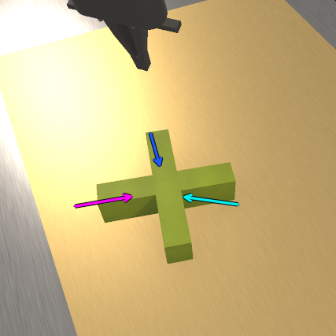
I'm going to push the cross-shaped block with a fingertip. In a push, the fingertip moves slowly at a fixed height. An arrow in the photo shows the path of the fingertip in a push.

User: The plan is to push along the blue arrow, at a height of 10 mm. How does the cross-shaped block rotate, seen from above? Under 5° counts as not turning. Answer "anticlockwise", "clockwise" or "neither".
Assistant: neither

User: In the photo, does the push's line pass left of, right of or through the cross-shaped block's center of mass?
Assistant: Through it

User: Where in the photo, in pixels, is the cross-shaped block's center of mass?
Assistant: [167, 192]

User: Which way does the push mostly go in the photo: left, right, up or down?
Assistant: down

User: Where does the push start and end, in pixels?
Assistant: From [150, 133] to [159, 164]
